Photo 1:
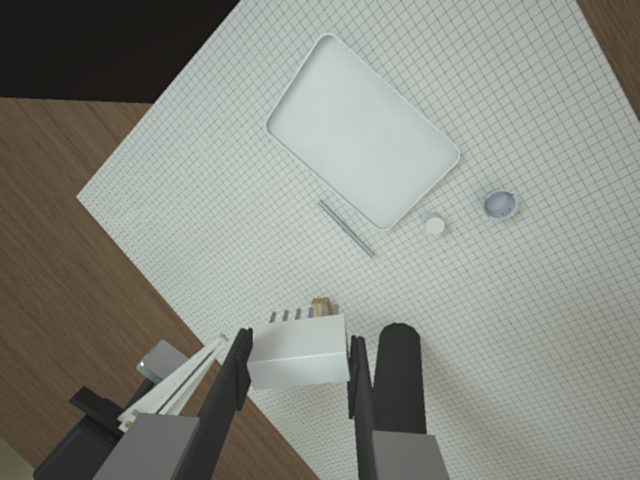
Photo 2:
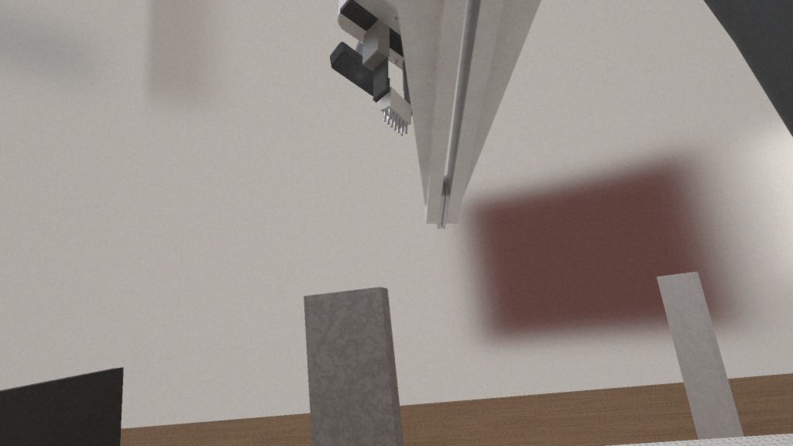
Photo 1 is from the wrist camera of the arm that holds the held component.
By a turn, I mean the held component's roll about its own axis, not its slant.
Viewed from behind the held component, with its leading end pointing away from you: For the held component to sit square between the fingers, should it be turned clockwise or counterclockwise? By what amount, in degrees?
12 degrees clockwise
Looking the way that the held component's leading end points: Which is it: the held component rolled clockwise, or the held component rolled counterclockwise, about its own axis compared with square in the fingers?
counterclockwise
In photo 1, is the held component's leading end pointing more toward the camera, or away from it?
away
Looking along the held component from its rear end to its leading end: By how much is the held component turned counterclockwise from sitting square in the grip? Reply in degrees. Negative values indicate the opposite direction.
12
